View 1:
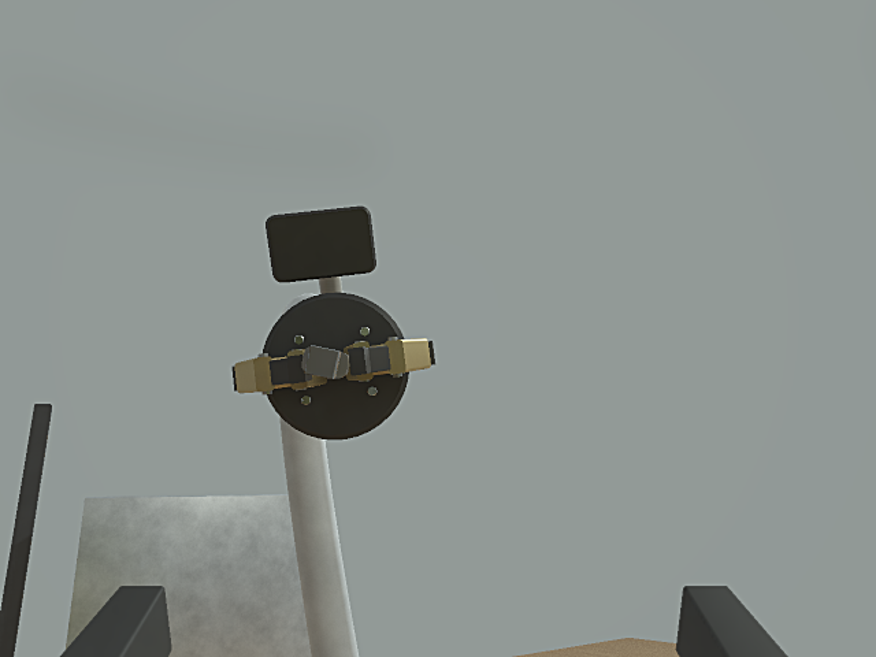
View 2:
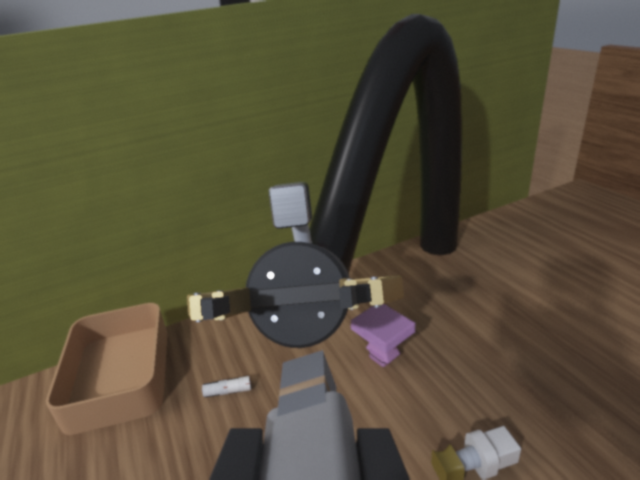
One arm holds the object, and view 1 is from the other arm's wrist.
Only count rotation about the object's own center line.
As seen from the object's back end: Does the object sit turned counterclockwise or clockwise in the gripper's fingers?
counterclockwise
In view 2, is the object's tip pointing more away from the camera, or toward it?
away
